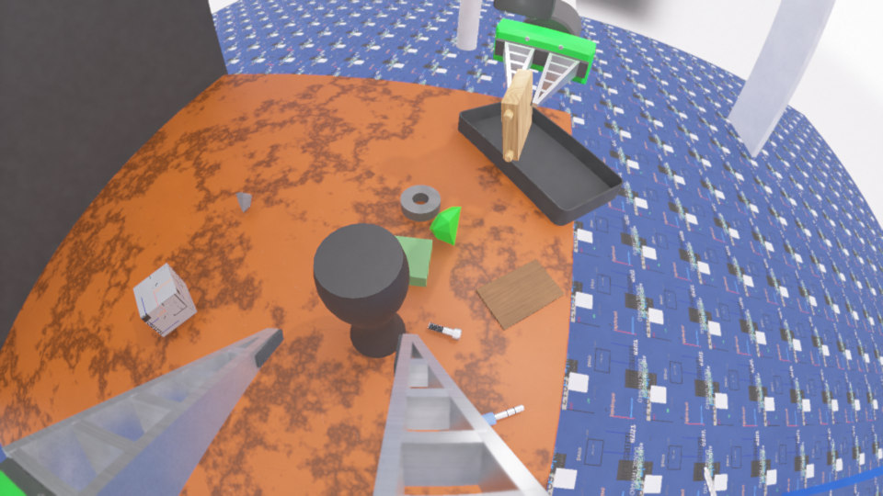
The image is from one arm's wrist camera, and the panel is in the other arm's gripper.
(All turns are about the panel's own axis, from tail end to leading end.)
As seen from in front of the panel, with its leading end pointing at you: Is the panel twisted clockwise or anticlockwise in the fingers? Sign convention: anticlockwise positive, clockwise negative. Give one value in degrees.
9.2
